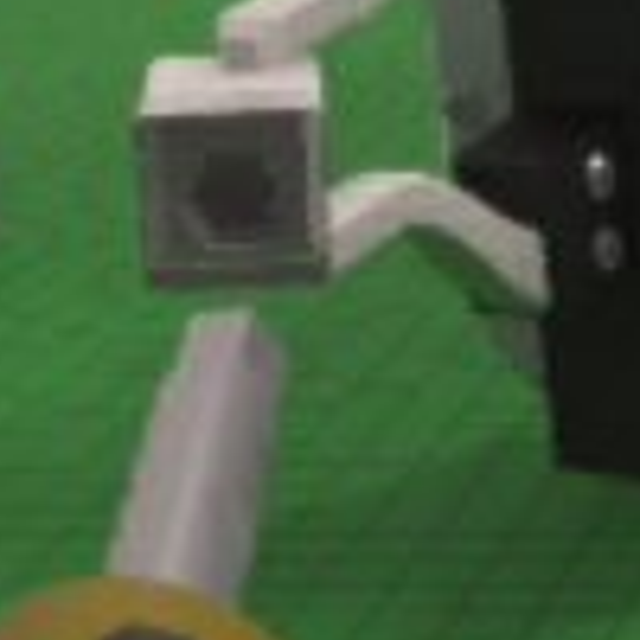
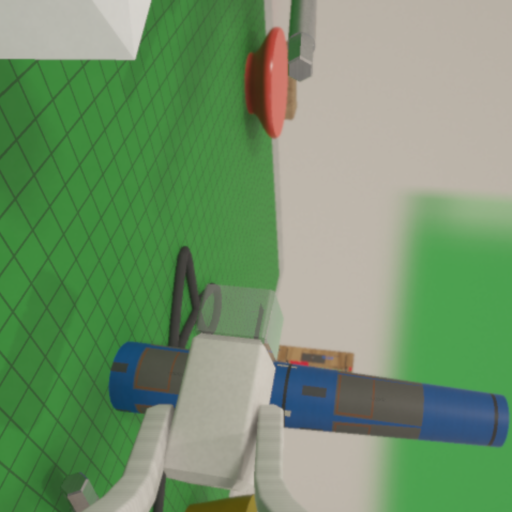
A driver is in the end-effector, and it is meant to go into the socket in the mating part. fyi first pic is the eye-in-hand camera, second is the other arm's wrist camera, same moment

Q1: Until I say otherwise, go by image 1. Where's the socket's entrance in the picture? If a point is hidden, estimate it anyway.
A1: [233, 200]
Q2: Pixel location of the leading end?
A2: [230, 359]
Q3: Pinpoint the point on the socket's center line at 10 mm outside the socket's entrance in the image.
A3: [232, 222]
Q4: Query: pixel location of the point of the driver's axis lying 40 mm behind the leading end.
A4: [162, 626]
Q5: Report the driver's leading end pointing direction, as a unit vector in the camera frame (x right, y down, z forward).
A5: [0.08, -0.53, 0.85]
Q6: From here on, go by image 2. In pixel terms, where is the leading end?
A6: [300, 70]
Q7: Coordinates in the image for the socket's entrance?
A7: [246, 303]
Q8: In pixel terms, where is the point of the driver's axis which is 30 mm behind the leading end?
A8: [303, 1]
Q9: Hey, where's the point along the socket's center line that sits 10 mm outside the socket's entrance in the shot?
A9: [255, 262]
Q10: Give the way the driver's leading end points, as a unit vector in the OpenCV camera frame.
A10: [-0.05, 0.89, -0.44]
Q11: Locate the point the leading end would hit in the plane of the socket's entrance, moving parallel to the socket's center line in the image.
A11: [253, 303]
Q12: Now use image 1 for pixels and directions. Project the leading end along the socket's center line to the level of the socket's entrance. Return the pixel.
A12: [234, 182]
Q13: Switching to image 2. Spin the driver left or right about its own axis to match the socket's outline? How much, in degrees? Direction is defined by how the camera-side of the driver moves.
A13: Left, 5°
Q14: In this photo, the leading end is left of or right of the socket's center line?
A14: Right
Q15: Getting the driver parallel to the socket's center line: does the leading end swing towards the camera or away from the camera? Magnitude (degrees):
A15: Away, 7°
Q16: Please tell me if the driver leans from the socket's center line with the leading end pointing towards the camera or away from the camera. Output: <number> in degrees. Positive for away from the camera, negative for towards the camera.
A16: -7
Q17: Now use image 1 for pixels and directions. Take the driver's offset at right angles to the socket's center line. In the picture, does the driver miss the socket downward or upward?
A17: It misses upward in the picture.
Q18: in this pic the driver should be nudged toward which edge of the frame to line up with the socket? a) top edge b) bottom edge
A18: b
